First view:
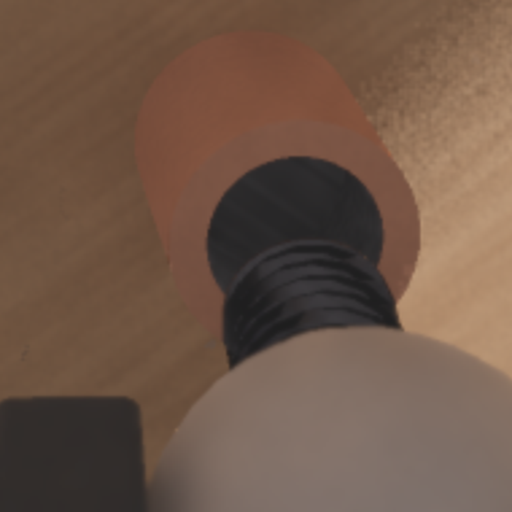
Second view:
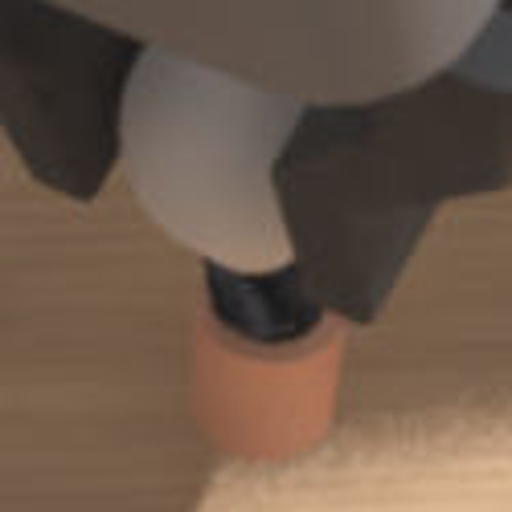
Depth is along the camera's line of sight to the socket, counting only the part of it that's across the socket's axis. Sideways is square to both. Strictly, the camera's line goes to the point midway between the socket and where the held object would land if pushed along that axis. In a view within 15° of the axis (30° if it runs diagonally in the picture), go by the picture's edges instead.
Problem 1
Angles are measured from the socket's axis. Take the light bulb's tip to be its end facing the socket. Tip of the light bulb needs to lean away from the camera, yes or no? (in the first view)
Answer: Yes
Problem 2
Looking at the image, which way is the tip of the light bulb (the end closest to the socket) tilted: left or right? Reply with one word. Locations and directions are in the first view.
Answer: right
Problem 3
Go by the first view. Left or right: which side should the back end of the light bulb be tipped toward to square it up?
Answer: Right
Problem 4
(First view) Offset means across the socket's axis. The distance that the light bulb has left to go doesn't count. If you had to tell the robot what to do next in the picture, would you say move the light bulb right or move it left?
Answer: I'd say move it right.
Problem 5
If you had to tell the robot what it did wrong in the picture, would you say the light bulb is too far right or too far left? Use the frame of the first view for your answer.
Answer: I'd say it's too far left.
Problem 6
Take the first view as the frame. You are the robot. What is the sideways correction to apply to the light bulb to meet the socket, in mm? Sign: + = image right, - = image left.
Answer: +1.4 mm
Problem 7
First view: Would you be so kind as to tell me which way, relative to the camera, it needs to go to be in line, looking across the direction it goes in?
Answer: Toward the camera
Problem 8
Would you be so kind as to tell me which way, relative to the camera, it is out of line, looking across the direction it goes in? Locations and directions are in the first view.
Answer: Away from the camera
